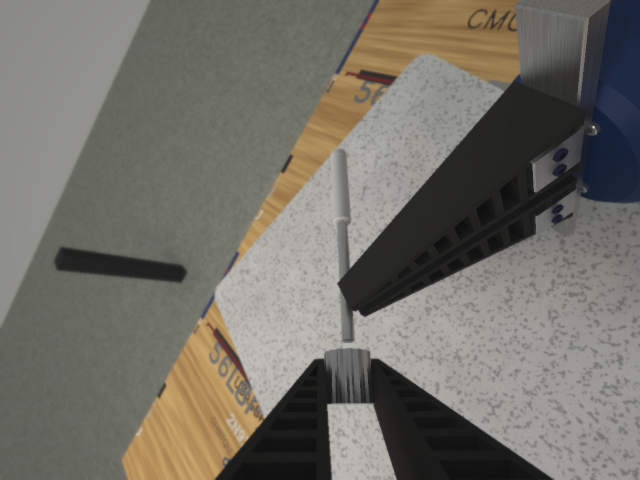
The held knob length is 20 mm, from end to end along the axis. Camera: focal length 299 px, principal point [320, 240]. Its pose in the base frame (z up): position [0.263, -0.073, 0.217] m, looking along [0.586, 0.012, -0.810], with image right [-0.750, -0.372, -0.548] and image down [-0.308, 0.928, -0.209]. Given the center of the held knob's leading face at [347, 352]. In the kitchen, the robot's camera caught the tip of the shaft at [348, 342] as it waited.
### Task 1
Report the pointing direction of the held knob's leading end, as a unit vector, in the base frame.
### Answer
[0.57, -0.79, -0.23]

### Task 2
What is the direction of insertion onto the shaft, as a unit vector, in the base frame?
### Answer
[0.57, -0.79, -0.23]

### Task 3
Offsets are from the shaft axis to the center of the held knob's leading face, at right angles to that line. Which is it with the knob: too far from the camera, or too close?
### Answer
Too far from the camera, 4.5 mm.

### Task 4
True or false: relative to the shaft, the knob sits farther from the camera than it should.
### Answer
True

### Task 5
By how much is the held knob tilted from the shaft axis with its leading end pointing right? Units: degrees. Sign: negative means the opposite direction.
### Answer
0

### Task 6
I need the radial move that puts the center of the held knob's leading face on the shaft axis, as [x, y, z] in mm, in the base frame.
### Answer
[-1.9, -2.4, 3.5]

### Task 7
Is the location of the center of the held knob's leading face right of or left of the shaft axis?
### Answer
left

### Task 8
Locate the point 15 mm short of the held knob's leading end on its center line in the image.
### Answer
[349, 390]

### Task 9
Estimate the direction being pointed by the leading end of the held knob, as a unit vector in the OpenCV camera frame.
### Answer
[-0.01, -0.86, 0.51]

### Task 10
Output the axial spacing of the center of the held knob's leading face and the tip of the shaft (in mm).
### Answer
3.4 mm

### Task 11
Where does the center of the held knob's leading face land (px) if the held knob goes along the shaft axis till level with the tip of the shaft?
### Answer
[346, 344]

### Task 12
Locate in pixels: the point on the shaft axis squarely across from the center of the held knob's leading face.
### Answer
[348, 350]
